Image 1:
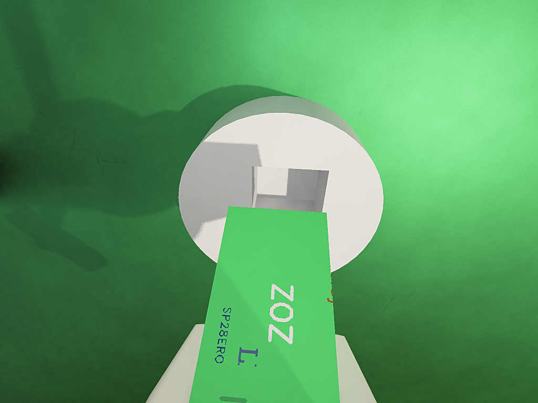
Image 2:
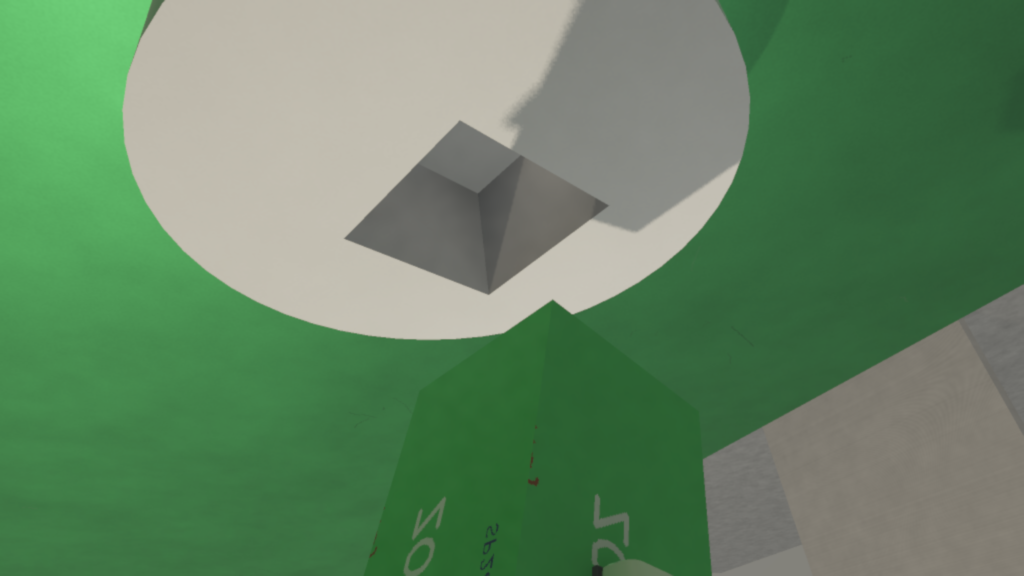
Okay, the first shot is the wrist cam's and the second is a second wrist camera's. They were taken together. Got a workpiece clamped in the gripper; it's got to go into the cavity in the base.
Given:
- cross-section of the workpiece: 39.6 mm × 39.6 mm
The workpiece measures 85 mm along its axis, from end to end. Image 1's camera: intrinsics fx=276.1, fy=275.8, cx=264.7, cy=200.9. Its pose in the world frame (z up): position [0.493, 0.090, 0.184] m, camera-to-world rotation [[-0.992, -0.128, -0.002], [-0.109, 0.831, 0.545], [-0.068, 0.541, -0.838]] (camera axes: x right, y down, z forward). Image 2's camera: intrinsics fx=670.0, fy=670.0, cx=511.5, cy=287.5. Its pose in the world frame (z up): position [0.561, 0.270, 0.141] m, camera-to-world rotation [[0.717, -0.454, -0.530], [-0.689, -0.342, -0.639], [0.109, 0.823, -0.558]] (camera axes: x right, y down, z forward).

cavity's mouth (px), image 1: [287, 200]
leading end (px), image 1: [275, 234]
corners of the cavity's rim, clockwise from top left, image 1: [251, 166], [329, 170], [318, 231], [251, 226]
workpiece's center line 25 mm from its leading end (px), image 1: [272, 287]
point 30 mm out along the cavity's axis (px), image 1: [287, 231]
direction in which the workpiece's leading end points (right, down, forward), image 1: [0.08, -0.79, 0.61]
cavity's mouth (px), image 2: [476, 222]
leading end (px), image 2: [555, 400]
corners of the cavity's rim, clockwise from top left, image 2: [459, 120], [609, 205], [488, 295], [343, 238]
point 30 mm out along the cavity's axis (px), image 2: [488, 332]
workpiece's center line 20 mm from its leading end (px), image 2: [545, 489]
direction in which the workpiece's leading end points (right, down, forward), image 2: [0.14, -0.67, 0.73]
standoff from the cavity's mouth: 45.8 mm
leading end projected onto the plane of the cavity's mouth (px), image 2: [527, 224]
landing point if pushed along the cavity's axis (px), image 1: [278, 185]
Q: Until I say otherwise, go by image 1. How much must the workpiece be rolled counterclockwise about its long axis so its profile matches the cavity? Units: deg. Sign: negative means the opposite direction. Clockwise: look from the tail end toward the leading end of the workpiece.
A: 0
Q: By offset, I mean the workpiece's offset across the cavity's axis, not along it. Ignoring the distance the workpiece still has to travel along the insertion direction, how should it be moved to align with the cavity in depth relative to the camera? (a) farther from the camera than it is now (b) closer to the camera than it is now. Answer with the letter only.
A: a
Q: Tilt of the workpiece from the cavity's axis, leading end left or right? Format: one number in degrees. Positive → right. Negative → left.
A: 1
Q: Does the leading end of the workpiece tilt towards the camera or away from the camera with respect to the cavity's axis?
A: towards
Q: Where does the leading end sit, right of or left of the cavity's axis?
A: left
